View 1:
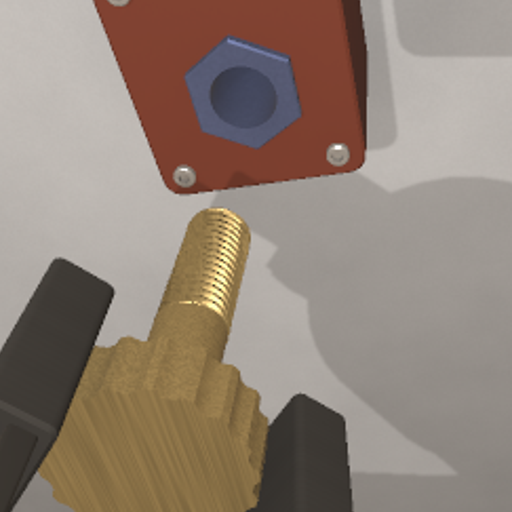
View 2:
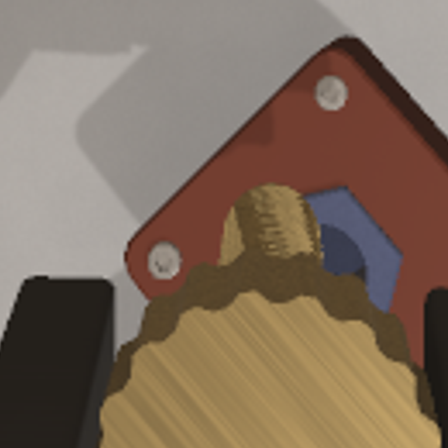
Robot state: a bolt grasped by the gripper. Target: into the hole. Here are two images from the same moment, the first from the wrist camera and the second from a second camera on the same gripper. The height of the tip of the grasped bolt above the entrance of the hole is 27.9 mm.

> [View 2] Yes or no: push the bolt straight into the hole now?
No. Swing the bolt's tail end 6.1 degrees left and 8.0 degrees up in the image, pivoting on its tip. Move the bolt 3.7 mm right and 9.9 mm down in the image. Then slide it straight in.
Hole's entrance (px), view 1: (243, 98)
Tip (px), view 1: (219, 235)
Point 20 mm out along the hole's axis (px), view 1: (231, 160)
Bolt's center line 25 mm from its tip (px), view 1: (195, 315)
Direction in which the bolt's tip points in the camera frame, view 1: [0.10, -0.66, 0.75]
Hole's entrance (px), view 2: (321, 275)
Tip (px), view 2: (271, 232)
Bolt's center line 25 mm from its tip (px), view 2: (270, 313)
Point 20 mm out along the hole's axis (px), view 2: (308, 310)
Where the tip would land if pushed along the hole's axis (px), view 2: (294, 196)
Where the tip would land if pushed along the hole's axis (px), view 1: (236, 145)
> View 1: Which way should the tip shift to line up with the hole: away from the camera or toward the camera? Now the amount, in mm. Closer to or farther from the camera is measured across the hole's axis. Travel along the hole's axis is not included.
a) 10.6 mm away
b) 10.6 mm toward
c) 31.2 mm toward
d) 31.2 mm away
b
